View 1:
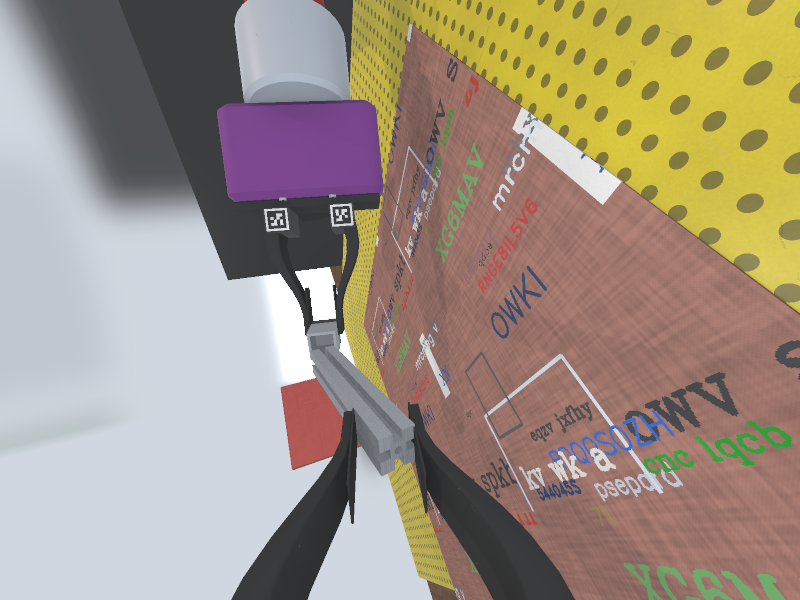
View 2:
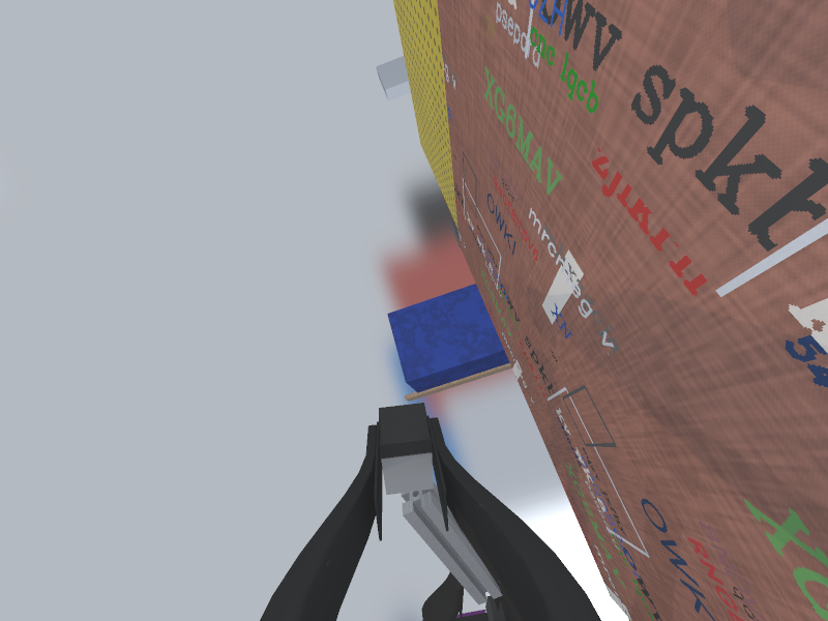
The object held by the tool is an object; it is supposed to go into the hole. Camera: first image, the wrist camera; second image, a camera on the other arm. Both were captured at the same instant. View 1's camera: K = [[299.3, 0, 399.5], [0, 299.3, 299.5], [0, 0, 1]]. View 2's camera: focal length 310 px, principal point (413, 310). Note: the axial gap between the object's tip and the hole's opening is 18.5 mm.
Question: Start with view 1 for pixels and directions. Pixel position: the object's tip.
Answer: (323, 359)
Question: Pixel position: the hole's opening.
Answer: (322, 345)
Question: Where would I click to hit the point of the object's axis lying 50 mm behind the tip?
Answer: (351, 393)
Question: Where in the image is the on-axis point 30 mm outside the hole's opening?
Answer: (316, 365)
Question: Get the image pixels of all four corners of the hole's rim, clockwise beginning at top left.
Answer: (309, 336), (332, 333), (335, 354), (312, 357)
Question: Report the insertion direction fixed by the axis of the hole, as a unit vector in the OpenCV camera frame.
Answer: [-0.13, -0.25, 0.96]
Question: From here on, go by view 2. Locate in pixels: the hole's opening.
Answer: (408, 470)
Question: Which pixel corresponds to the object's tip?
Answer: (415, 493)
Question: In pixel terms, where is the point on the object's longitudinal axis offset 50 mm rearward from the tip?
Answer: (456, 545)
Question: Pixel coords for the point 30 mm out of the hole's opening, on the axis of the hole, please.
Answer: (412, 512)
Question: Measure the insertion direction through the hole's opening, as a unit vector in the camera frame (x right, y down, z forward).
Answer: [-0.06, -0.90, -0.44]
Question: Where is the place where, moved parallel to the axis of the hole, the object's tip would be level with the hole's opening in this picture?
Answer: (413, 466)
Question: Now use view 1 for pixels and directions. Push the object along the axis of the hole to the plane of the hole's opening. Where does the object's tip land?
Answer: (326, 347)
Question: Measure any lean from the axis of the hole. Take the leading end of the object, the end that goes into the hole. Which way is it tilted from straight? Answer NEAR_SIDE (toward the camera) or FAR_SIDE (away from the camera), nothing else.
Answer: FAR_SIDE
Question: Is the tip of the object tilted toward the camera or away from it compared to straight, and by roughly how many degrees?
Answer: Away from the camera, 10°
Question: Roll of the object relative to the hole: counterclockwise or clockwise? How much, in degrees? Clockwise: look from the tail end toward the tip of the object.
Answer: clockwise, 1 degree
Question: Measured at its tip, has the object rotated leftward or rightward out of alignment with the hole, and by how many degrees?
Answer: Leftward, 20°
